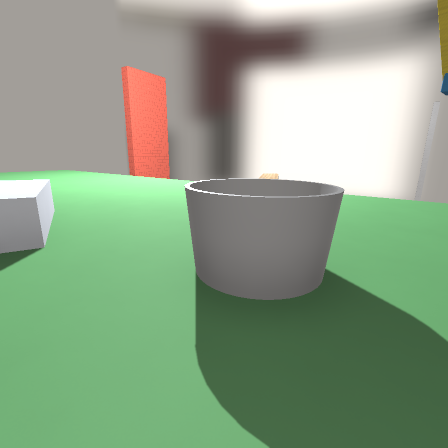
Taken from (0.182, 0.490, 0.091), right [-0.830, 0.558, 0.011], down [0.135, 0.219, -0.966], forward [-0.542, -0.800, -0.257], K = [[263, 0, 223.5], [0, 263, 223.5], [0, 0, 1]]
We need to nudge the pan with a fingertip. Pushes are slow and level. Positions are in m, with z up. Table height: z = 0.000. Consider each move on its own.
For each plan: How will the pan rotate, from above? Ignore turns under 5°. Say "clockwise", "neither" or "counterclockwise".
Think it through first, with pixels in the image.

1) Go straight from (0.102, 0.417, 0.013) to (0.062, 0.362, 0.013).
Center of mass: (260, 231)
Path: (277, 327) to (261, 266)
Looking along the push, its line passes 0.002 m left of the center of mass.
That leaves almost no lever to turn it.
Answer: neither

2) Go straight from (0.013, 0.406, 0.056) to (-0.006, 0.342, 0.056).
Center of mass: (260, 231)
Path: (369, 211) to (306, 195)
Looking along the push, its line passes 0.045 m right of the center of mass.
Pushing on the right turns it counterclockwise.
Answer: counterclockwise

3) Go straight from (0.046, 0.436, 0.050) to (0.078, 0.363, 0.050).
Center of mass: (260, 231)
Path: (393, 241) to (246, 219)
Looking along the push, its line passes 0.050 m left of the center of mass.
Pushing on the left turns it clockwise.
Answer: clockwise

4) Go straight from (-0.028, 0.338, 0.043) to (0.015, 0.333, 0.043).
Center of mass: (260, 231)
Path: (317, 207) to (281, 211)
The line of the push goes through the center of mass.
That leaves almost no lever to turn it.
Answer: neither

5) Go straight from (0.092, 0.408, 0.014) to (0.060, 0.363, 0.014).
Center of mass: (260, 231)
Path: (279, 310) to (265, 265)
The line of the push goes through the center of mass.
That leaves almost no lever to turn it.
Answer: neither
